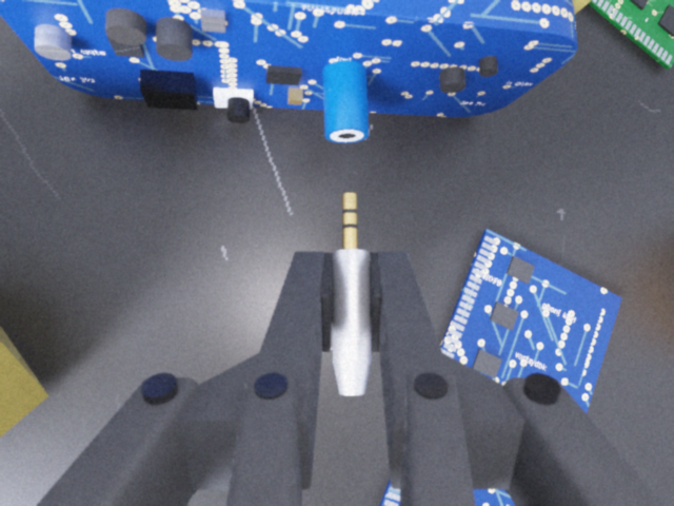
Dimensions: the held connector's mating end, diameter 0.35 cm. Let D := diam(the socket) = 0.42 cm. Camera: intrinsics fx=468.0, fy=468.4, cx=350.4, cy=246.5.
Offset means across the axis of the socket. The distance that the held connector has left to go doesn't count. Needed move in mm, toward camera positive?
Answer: 6 mm

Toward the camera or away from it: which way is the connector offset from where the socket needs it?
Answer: Away

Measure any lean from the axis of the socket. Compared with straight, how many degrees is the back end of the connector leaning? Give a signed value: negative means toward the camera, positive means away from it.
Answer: -4°
